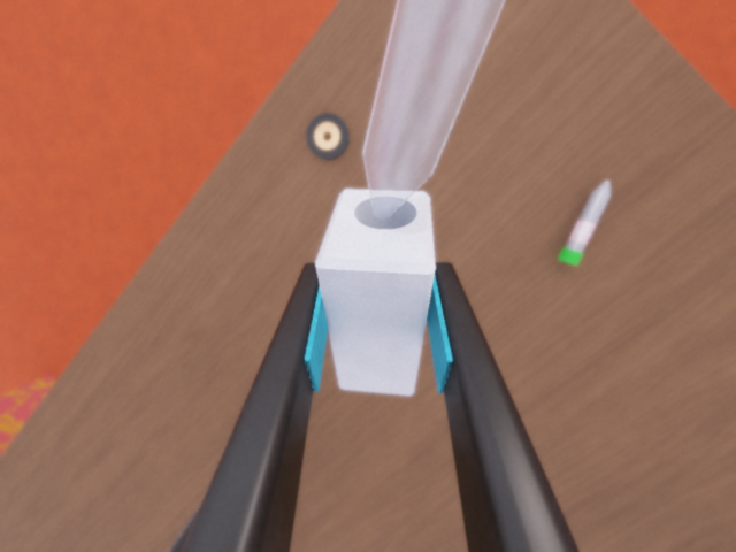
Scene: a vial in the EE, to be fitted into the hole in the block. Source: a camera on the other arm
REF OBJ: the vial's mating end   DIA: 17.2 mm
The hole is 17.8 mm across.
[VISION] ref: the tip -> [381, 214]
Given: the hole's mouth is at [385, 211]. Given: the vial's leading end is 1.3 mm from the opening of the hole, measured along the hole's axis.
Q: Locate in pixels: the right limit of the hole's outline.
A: [416, 211]
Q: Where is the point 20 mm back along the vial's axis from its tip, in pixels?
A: [404, 142]
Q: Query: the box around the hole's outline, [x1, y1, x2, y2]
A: [354, 196, 416, 229]
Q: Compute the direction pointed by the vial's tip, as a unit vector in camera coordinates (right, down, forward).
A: [-0.23, 0.67, 0.71]
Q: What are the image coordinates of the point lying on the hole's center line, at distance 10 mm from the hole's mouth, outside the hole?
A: [385, 178]
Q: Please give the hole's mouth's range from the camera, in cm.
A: 8.8 cm
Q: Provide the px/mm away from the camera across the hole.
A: 1.9
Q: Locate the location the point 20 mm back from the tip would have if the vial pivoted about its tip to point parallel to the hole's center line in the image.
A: [381, 138]
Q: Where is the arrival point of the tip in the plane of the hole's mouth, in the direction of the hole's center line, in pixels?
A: [380, 218]
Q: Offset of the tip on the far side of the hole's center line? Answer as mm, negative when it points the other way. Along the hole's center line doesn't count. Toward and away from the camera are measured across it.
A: -4
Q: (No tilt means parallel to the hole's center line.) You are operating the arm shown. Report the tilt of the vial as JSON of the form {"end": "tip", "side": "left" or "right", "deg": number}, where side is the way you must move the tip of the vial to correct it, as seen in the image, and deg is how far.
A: {"end": "tip", "side": "right", "deg": 15.0}
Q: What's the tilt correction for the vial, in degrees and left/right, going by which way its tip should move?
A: 15.0° right
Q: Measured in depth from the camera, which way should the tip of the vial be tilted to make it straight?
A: Toward the camera
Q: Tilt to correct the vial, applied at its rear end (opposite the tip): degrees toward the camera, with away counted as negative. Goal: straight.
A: -2.5°
